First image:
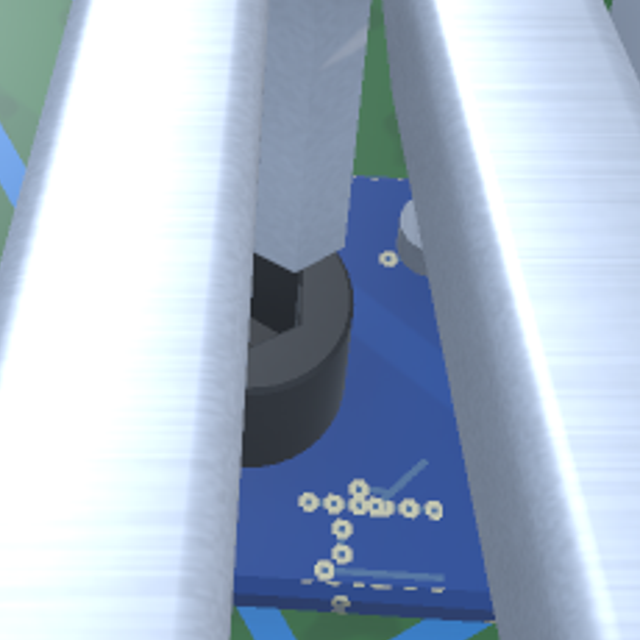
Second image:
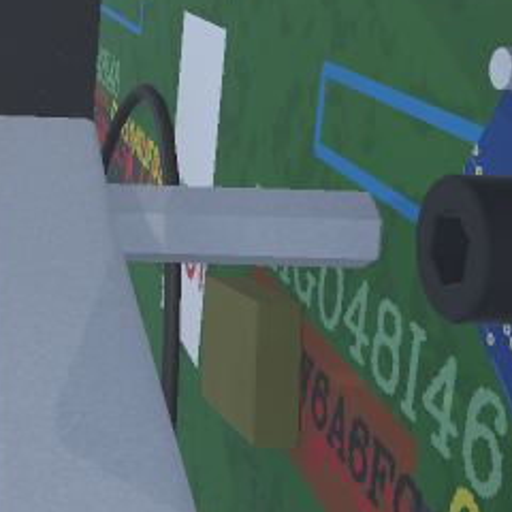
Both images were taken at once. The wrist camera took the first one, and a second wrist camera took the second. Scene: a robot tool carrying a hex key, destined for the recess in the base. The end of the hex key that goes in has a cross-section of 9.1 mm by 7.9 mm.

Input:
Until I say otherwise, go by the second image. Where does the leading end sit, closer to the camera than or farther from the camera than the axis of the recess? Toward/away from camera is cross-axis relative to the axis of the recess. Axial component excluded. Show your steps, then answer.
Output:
The second image: leading end at [369, 230], recess at [447, 248]
The first image: leading end at [292, 226], recess at [248, 294]
Let g be the gap along the axis, d the offset away from the second image's camera, and s the offset downward in the second image
s ≈ -1.8 mm
In the second image it looks 8.2 mm out along the axis: 0.9 g + 0.44 d = 8.2
In the first image it looks 3.2 mm across the axis (right is positive): -0.77 d - 0.64 s = 3.2
Solving: g = 10.4 mm, d = -2.7 mm
Answer: closer
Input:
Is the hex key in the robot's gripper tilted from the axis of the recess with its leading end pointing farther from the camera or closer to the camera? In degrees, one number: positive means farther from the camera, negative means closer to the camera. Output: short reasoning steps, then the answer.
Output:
Leading end at [369, 230]
20 mm back along its center line: [197, 225]
If it were straight, that would be at [197, 225]
The difference has a component of 0.0 px farther from the camera
At about 2.23 px/mm, that's 0.0 / 2.23 = 0.0 mm
Its rear end leans asin(0.0 / 20) = 0° that way
Answer: 0
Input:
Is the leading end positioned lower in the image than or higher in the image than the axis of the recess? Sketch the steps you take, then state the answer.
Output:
Leading end at [369, 230], recess at [447, 248]
Gap along the axis ≈ 10.5 mm
Pushed straight in, it lands at [458, 232]
Its miss has a component of 15.4 px up in the image
Scale that way ≈ 8.64 px/mm
Offset = 15.4 / 8.64 = 1.8 mm
Answer: higher
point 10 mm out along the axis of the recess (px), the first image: [252, 223]
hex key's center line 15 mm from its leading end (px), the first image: [301, 107]
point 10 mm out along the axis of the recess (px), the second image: [364, 245]
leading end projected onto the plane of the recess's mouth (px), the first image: [286, 300]
